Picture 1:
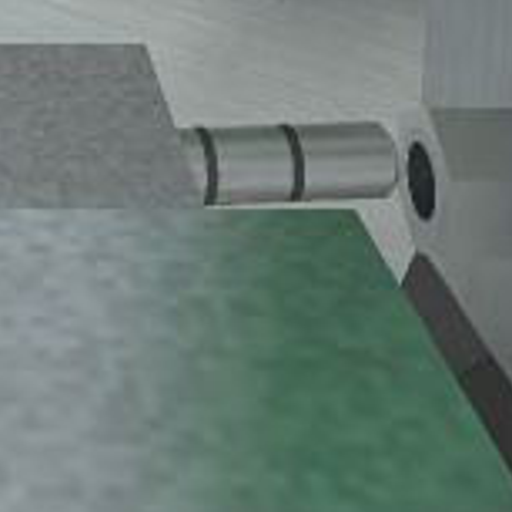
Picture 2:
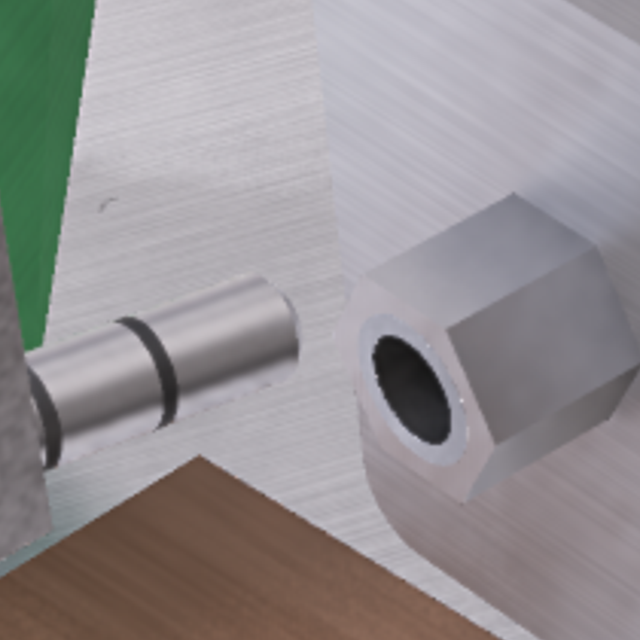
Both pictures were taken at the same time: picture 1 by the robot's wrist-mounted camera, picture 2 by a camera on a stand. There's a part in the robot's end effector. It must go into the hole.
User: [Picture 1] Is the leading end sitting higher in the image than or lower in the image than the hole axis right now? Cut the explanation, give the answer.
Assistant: Higher
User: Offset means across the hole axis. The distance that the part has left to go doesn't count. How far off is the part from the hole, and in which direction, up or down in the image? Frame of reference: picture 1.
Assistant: 2 mm up
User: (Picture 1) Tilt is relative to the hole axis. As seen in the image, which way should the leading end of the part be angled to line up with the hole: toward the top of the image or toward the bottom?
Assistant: bottom
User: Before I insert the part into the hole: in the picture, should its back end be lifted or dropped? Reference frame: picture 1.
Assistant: Lifted
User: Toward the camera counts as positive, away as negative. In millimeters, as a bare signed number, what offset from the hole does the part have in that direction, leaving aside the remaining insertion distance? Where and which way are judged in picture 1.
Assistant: 7
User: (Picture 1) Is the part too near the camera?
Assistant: Yes
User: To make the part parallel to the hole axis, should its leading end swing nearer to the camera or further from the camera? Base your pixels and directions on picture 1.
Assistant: Nearer
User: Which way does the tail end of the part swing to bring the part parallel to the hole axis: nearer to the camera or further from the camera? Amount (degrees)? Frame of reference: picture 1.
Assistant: Further, 7.6 deg
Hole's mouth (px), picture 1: (421, 180)
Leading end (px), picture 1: (387, 158)
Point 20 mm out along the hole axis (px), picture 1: (203, 180)
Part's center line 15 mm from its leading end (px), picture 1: (222, 165)
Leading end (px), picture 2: (278, 322)
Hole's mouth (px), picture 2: (412, 389)
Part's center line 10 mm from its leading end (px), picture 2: (128, 377)
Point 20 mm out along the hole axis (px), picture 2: (126, 549)
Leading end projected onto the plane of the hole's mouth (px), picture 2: (350, 283)
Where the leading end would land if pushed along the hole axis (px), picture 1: (446, 158)
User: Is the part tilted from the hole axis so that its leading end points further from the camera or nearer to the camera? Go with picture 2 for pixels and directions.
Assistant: Further
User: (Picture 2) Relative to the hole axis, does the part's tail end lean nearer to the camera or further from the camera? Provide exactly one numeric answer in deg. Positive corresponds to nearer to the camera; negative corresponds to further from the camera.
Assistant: 3.8
